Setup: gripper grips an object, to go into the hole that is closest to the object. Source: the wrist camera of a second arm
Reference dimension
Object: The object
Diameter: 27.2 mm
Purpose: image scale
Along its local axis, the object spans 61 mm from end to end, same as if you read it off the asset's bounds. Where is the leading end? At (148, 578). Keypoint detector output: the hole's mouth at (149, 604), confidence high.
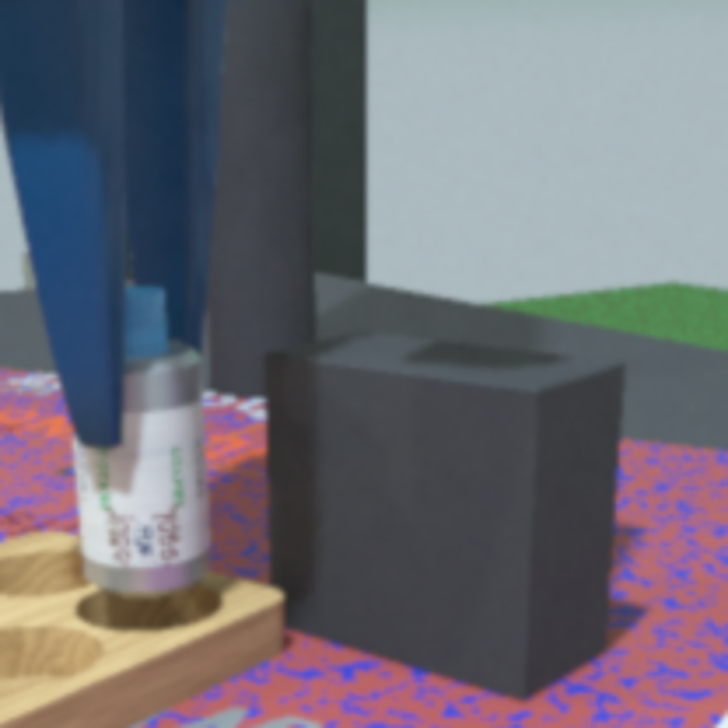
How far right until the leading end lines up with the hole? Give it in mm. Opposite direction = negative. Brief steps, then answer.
Leading end at (148, 578), hole at (149, 604)
Gap along the axis ≈ 5.2 mm
Pushed straight in, it lands at (149, 601)
Its miss has a component of 0.9 px right
Scale that way ≈ 4.61 px/mm
Offset = 0.9 / 4.61 = 0.2 mm
Final answer: -0.2

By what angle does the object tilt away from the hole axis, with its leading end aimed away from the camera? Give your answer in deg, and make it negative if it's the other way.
0

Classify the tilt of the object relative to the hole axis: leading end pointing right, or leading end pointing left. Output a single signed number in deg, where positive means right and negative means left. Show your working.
Leading end at (148, 578)
50 mm back along its center line: (133, 347)
If it were straight, that would be at (134, 347)
The difference has a component of 0.5 px left
At about 4.93 px/mm, that's 0.5 / 4.93 = 0.1 mm
Its rear end leans asin(0.1 / 50) = 0° that way
Final answer: 0
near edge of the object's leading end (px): (149, 596)
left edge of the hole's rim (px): (74, 609)
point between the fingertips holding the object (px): (138, 429)
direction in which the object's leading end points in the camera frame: [0.03, 0.93, 0.36]
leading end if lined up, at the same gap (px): (147, 581)
